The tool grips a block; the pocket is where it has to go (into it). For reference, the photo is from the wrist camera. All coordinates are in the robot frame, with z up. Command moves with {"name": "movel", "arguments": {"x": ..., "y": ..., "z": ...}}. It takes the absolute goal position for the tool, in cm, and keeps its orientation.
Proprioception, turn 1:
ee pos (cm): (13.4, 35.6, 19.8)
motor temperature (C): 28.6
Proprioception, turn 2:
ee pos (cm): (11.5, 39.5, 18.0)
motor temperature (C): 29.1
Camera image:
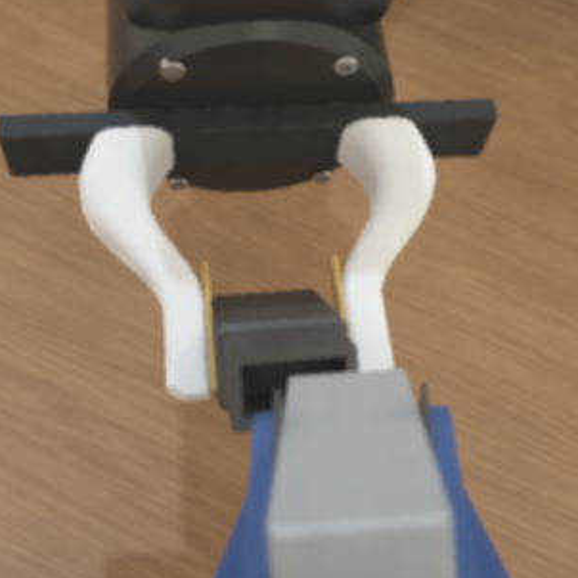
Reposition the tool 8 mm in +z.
{"name": "movel", "arguments": {"x": 11.5, "y": 39.5, "z": 18.8}}
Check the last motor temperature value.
29.1 C
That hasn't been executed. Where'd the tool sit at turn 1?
(13.4, 35.6, 19.8)
